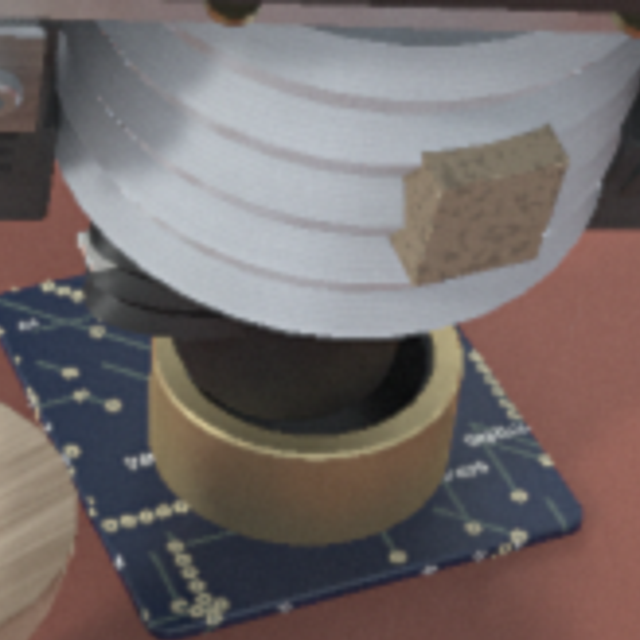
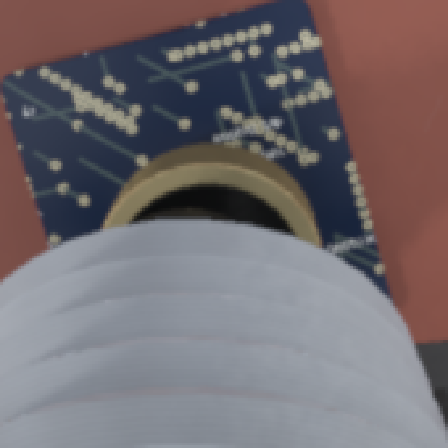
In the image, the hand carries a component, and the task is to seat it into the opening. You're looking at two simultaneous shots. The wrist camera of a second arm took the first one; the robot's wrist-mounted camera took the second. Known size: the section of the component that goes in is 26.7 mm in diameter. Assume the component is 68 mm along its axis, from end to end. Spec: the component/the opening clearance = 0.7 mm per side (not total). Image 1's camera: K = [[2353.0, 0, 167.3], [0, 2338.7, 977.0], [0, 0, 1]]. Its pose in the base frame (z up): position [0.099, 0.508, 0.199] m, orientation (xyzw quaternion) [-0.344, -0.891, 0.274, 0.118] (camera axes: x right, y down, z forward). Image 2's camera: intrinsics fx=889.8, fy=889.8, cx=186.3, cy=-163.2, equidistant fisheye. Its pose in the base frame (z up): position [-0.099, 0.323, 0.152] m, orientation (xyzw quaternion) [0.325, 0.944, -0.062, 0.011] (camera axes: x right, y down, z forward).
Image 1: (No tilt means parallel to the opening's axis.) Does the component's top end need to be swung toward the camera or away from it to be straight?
The top end needs to be swung away from the camera.
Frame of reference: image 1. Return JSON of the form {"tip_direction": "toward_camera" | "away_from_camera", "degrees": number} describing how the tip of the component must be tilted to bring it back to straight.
{"tip_direction": "toward_camera", "degrees": 9}
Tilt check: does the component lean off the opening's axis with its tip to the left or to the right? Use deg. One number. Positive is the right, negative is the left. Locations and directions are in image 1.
-5
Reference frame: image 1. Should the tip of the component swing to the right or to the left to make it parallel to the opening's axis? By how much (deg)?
5 degrees right
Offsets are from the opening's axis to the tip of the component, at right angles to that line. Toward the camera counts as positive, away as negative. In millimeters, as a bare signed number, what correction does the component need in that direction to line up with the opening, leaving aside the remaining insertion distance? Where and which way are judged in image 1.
-0.8
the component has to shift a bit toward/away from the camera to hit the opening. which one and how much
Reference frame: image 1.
away, 0.8 mm
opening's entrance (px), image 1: (307, 348)
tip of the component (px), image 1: (281, 332)
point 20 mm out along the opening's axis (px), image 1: (320, 205)
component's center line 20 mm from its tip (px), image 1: (307, 209)
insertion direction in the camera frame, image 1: [-0.02, 0.57, 0.82]
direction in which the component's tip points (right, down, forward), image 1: [-0.10, 0.42, 0.90]
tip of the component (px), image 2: (186, 278)
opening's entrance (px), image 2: (208, 270)
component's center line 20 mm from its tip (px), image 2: (186, 352)
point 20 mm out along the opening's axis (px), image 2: (203, 321)
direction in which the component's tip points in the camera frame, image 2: [0.00, -0.07, 1.00]
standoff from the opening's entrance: 2.8 mm
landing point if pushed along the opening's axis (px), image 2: (187, 271)
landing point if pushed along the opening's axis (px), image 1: (279, 351)
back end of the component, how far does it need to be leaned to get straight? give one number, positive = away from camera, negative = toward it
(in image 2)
-10°
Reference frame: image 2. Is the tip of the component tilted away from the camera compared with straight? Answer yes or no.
no
